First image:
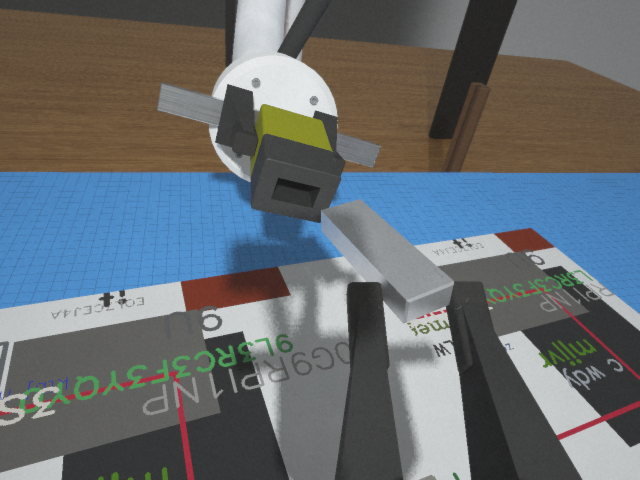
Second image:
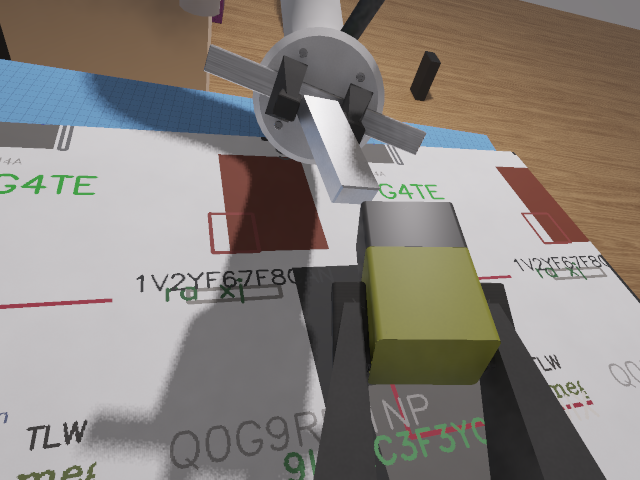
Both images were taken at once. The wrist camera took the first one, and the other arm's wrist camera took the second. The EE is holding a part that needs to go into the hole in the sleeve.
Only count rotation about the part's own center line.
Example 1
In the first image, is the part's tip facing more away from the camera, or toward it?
Away
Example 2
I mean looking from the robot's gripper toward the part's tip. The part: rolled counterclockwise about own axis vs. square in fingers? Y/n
Yes
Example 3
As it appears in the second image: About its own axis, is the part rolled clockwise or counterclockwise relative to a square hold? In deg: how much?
Clockwise, 2.2°
